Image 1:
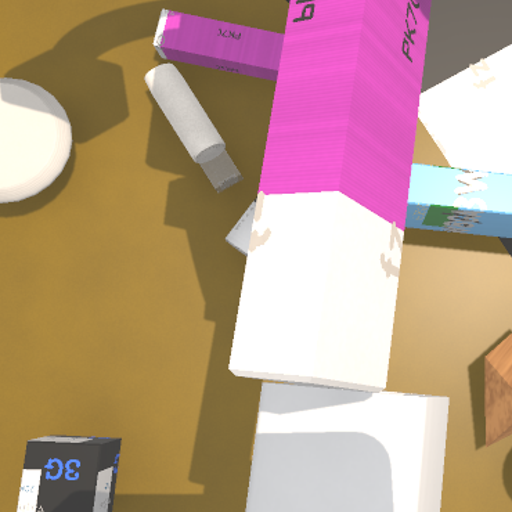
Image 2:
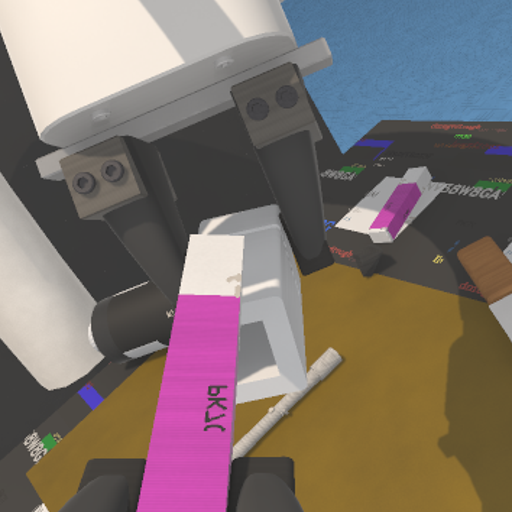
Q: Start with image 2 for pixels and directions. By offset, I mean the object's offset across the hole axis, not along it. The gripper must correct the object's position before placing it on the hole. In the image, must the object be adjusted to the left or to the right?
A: To the right
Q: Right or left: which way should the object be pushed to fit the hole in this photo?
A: It should be pushed to the right.
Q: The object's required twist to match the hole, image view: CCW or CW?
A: CCW
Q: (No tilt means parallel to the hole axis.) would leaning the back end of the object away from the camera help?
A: no
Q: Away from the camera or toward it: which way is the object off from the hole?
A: toward
